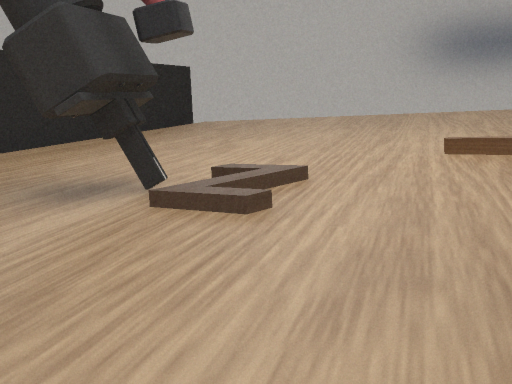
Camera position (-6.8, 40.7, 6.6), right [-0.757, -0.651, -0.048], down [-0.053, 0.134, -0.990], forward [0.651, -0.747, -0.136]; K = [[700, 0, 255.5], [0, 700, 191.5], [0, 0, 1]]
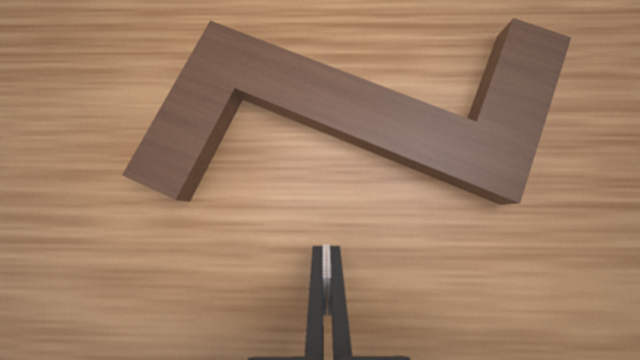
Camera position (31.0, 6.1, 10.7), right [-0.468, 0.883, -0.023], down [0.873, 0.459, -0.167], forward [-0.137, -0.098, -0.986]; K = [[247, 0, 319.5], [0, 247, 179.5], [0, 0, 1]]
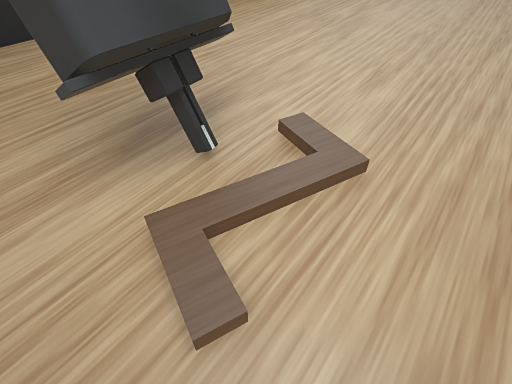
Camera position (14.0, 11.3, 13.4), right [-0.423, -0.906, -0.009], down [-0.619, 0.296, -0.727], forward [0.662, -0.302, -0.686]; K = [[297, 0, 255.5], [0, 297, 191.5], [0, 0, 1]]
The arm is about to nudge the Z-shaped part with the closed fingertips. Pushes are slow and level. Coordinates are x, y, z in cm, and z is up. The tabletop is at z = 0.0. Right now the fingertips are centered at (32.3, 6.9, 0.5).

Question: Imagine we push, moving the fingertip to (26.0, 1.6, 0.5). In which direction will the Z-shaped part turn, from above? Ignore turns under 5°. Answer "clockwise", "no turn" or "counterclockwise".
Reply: clockwise

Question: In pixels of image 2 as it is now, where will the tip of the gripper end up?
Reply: (288, 74)

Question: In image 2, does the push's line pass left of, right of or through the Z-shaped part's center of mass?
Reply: Left of it
